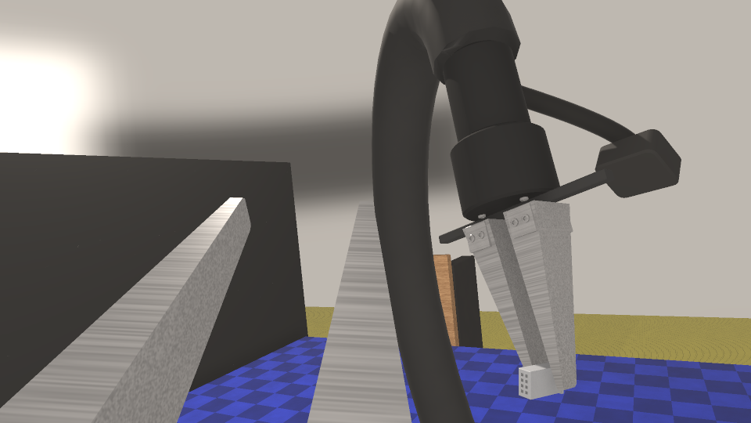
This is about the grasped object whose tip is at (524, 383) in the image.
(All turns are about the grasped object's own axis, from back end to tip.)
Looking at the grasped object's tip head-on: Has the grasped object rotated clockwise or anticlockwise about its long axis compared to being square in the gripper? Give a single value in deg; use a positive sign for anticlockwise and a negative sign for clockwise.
-17
